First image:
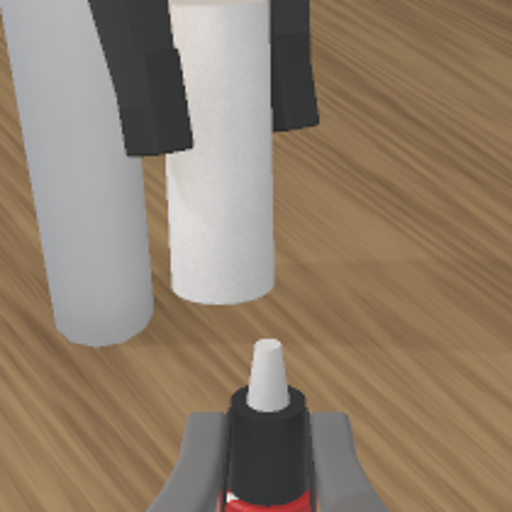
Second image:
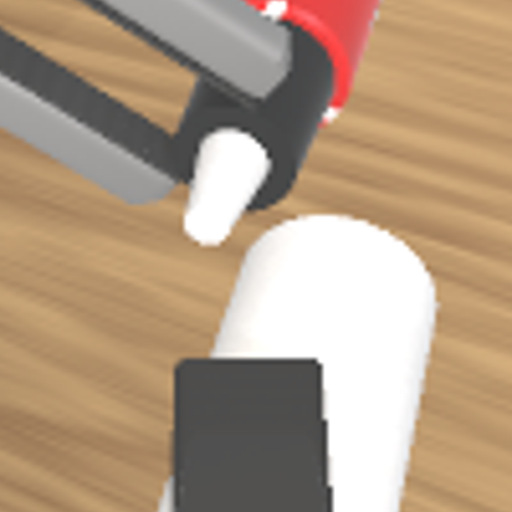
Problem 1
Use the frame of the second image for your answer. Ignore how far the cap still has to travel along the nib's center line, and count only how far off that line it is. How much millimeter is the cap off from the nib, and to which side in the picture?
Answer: 14.0 mm to the right
